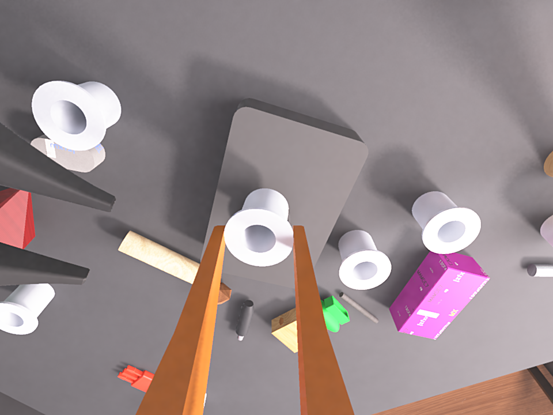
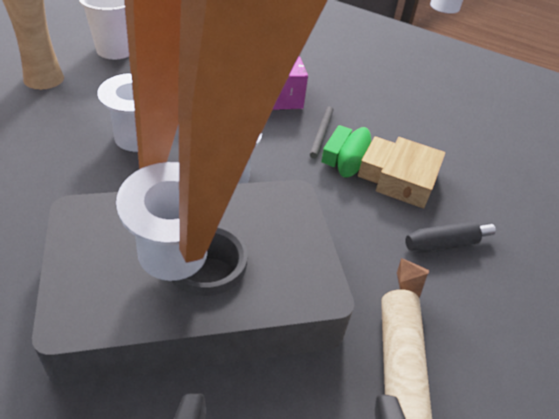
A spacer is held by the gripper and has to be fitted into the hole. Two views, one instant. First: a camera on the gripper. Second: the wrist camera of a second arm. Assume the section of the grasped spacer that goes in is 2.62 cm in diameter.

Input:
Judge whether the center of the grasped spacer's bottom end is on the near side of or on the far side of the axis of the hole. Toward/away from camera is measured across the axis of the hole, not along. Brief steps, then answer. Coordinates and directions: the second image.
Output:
The second image: leading end at (172, 251), hole at (206, 253)
The first image: leading end at (266, 208), hole at (264, 221)
Let g be the gap along the axis, d the offset away from the second image's camera, and s the offset to the right in the second image
s ≈ -13.1 mm
In the second image it looks 1.2 mm out along the axis: 0.64 g + 0.77 d + 0.04 s = 1.2
In the first image it looks 0.5 mm across the axis (right is positive): 0.96 d - 0.27 s = 0.5
Solving: g = 6.5 mm, d = -3.2 mm
So: Near side

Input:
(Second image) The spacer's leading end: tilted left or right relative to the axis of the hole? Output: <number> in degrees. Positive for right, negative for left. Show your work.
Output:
Leading end at (172, 251)
30 mm back along its center line: (170, 201)
If it were straight, that would be at (167, 195)
The difference has a component of 2.6 px right
At about 2.96 px/mm, that's 2.6 / 2.96 = 0.9 mm
Its back end leans asin(0.9 / 30) = 2° that way, so its leading end points left
So: -2

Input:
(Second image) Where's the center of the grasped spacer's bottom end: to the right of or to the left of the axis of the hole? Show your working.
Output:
Leading end at (172, 251), hole at (206, 253)
Gap along the axis ≈ 6.4 mm
Pushed straight in, it lands at (173, 261)
Its miss has a component of 33.4 px left
Scale that way ≈ 2.54 px/mm
Offset = 33.4 / 2.54 = 13.1 mm
So: Left

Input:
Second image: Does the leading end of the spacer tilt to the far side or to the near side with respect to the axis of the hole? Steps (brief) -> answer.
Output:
Leading end at (172, 251)
30 mm back along its center line: (170, 201)
If it were straight, that would be at (167, 195)
The difference has a component of 5.6 px to the near side
At about 2.02 px/mm, that's 5.6 / 2.02 = 2.8 mm
Its back end leans asin(2.8 / 30) = 5° that way, so its leading end points to the far side
So: Far side
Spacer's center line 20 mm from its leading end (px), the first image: (261, 227)
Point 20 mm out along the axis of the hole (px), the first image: (263, 240)
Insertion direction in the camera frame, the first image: [0.00, -0.51, 0.86]
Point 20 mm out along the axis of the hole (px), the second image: (206, 219)
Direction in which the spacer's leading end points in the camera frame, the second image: [-0.13, 0.63, 0.76]
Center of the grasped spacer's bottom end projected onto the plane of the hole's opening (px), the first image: (266, 202)
